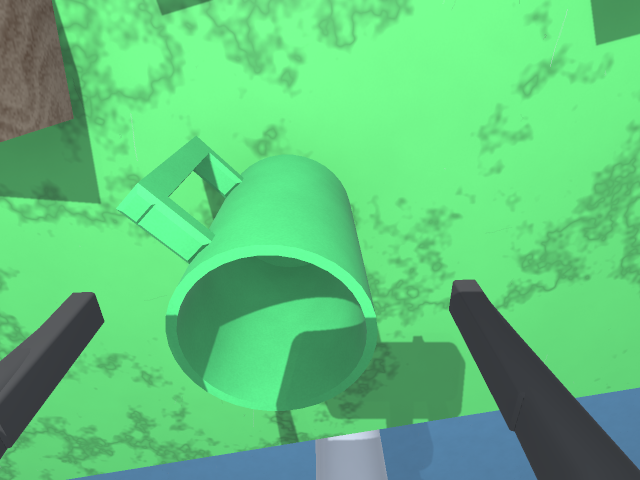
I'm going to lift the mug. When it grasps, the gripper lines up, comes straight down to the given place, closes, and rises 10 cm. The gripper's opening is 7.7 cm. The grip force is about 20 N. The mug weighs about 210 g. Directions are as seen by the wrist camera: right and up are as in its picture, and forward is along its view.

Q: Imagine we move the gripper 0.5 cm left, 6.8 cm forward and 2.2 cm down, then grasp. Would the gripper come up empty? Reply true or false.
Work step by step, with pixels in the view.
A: Open fingertips: [185, 332] and [381, 325]
Their height above the table: 7.8 cm
Way in: clear.
The fingers overlap it by 2.2 cm from their tips.
Width at the pads: 6.2 cm
Once gripped, the pads press on it about 20° from head-on.
Weight: about 210 g
Center of mass: [273, 245], 2.1 cm horizontally from the middle of where it's gripped
The pads can hold that.
Answer: false

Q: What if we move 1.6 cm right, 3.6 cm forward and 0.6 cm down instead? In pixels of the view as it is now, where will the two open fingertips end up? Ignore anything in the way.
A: [216, 307] and [463, 299]

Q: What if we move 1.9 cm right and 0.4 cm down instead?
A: [186, 324] and [535, 312]
